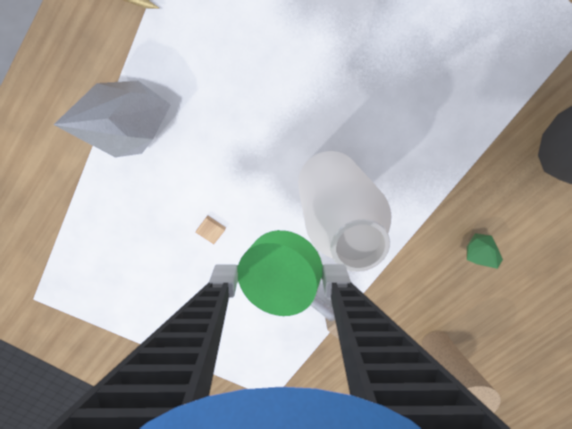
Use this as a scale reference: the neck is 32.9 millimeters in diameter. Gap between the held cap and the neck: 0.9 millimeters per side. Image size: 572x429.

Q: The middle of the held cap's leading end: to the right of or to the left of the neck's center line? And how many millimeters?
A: 40.4 mm left
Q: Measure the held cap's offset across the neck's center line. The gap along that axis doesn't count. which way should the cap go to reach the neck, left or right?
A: right
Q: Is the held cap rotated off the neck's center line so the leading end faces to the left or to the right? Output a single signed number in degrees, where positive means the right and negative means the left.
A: 16
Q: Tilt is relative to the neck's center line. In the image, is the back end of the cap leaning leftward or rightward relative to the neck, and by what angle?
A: Leftward, 16°
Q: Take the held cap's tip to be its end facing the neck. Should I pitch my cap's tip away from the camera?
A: No.
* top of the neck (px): (360, 247)
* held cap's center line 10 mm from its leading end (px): (278, 275)
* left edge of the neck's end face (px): (332, 253)
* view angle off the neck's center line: 32 degrees
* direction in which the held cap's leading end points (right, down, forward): [0.28, -0.34, 0.90]
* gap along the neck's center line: 17.3 mm
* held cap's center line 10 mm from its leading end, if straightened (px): (285, 276)
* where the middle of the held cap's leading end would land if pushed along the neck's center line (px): (284, 248)
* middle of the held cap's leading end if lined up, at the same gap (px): (368, 263)
